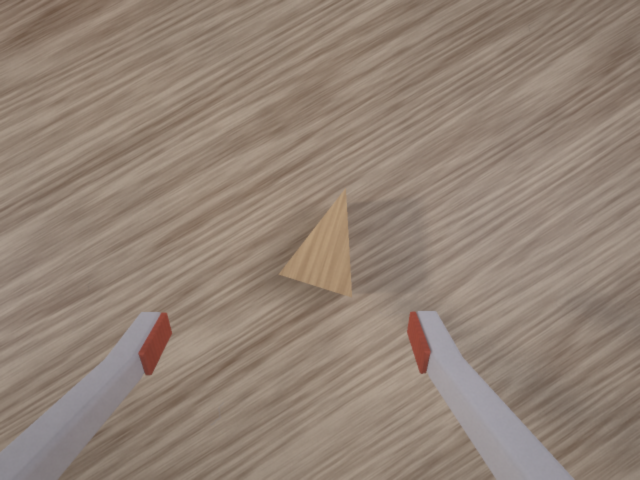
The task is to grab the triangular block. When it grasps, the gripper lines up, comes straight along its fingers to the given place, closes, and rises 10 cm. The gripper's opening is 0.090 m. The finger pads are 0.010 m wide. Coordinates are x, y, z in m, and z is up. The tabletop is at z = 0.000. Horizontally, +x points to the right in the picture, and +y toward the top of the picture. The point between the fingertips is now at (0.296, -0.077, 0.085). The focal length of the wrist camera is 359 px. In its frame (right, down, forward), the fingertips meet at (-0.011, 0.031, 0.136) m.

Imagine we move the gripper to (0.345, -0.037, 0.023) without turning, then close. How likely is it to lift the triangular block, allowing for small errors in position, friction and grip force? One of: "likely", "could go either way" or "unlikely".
unlikely

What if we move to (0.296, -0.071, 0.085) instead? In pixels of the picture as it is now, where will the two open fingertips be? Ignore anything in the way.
(170, 306) and (407, 305)
